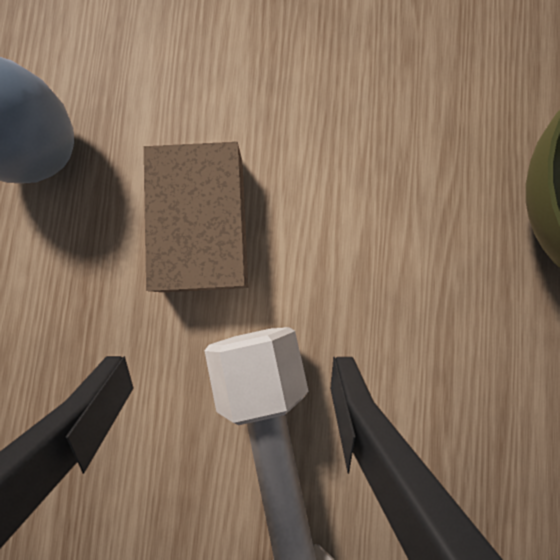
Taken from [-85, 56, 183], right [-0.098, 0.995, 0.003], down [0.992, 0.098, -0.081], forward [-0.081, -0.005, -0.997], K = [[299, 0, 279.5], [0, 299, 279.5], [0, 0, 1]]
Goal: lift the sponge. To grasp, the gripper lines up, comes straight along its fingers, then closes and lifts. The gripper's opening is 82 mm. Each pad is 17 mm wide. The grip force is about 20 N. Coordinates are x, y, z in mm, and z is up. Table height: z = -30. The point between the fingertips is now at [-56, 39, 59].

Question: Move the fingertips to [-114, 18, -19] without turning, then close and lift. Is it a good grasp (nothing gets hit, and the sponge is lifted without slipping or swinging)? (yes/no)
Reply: no

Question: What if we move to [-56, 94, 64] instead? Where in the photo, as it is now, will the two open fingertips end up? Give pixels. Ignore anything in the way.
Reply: [265, 387] and [475, 387]
